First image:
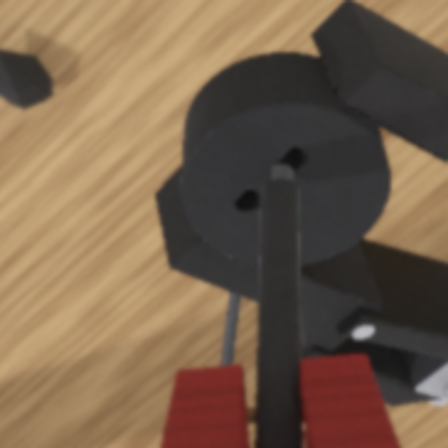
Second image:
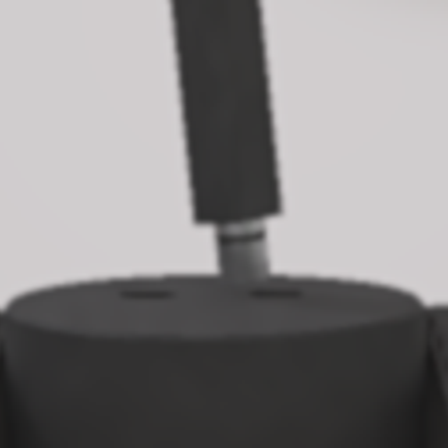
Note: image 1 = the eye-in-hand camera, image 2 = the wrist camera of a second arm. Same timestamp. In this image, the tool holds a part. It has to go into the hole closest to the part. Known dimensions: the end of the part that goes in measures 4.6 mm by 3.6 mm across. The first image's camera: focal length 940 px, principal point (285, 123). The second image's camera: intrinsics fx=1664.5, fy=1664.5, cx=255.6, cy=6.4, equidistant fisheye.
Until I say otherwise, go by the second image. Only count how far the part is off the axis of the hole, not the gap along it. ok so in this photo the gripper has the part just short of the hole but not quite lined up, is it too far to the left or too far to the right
too far to the left

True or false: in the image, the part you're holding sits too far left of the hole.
True

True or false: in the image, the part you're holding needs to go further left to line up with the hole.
False

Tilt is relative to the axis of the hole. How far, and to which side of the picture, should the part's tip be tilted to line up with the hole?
6° to the left

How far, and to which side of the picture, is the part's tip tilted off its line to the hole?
6° to the right

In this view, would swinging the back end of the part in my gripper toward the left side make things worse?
Yes
